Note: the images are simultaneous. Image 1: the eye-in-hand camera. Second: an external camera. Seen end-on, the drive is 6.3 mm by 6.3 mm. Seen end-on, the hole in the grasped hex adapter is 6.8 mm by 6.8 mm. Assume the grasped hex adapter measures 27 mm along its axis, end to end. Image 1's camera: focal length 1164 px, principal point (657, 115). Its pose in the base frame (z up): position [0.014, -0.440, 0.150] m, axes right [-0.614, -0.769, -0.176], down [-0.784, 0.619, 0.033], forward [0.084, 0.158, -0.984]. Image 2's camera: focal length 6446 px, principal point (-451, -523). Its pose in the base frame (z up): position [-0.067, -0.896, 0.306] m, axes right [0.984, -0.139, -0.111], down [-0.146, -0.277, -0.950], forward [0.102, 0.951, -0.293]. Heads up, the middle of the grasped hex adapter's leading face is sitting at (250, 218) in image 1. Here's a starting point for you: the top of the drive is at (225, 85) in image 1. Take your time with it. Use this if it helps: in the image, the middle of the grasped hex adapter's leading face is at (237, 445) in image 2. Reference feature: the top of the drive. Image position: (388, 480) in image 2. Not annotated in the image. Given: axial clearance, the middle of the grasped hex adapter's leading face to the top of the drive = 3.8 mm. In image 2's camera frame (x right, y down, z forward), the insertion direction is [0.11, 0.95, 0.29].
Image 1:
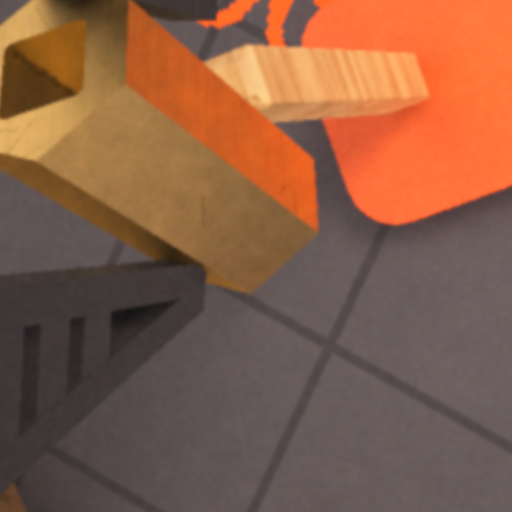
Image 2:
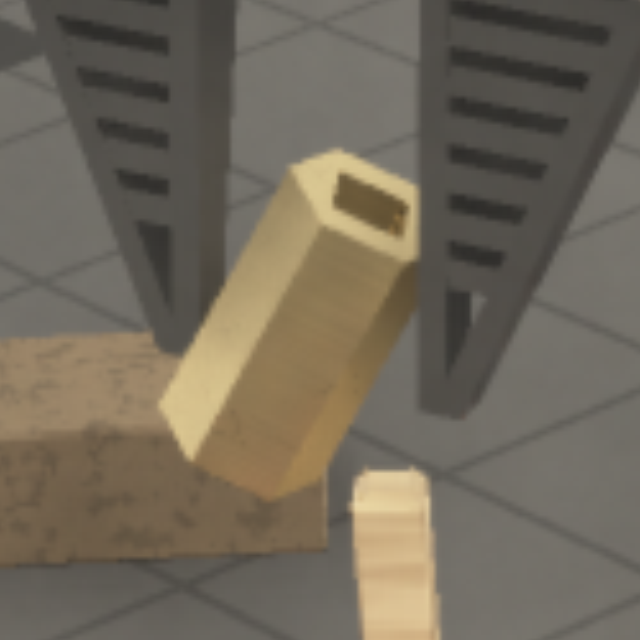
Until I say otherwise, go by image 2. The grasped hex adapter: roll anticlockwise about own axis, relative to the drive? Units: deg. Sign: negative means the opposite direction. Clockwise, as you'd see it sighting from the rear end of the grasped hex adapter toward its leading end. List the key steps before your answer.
Across its leading end, its midline runs from (162, 409) to (312, 480)
Matched to the drive, that would run from (162, 410) to (312, 479)
So it's rolled about 1° clockwise
Final answer: -1
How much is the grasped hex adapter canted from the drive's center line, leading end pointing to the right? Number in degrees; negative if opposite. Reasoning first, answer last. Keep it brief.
Leading end at (237, 445)
20 mm back along its center line: (334, 270)
If it were straight, that would be at (219, 236)
The difference has a component of 112.6 px to the right
At about 11.59 px/mm, that's 112.6 / 11.59 = 9.7 mm
Its rear end leans asin(9.7 / 20) = 29° that way, so its leading end points to the left
Final answer: -29
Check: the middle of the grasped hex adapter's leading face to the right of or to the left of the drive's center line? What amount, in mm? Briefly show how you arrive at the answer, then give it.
Leading end at (237, 445), drive at (388, 480)
Gap along the axis ≈ 3.8 mm
Pushed straight on, it lands at (240, 484)
Its miss has a component of 147.4 px to the left
Scale that way ≈ 11.44 px/mm
Offset = 147.4 / 11.44 = 12.9 mm
Final answer: 12.9 mm left
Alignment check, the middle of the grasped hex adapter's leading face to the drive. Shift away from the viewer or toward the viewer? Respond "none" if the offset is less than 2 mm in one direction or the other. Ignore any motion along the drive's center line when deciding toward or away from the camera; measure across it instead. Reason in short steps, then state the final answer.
Image 2: leading end at (237, 445), drive at (388, 480)
Image 1: leading end at (250, 218), drive at (225, 85)
Let g be the gap along the axis, d the offset away from image 2's camera, and s the offset to the right in image 2
s ≈ -12.9 mm
In image 2 it looks 3.9 mm out along the axis: 0.89 g + 0.45 d + 0.01 s = 3.9
In image 1 it looks -1.9 mm out along the axis: 0.51 g + 0.78 d + 0.37 s = -1.9
Solving: g = 4.0 mm, d = 1.1 mm
Final answer: none
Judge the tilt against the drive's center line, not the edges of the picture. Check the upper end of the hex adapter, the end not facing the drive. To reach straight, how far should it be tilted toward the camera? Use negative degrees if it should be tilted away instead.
-9°
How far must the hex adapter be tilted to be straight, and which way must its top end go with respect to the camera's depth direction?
9 degrees, top end away from the camera
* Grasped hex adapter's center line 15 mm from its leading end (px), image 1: (149, 145)
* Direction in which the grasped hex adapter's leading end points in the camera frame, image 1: [0.25, 0.47, 0.85]
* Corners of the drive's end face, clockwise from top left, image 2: (360, 468), (419, 466), (416, 493), (357, 494)
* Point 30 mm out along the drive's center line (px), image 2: (363, 166)
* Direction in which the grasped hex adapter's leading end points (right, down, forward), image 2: [-0.38, 0.82, 0.43]
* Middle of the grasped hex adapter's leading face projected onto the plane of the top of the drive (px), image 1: (271, 213)
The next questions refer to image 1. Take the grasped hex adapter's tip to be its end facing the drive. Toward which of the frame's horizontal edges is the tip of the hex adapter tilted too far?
Toward the bottom edge
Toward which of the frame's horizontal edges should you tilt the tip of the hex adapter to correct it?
Toward the top edge
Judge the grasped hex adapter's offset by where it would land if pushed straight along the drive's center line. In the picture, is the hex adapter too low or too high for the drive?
It's too low in the picture.
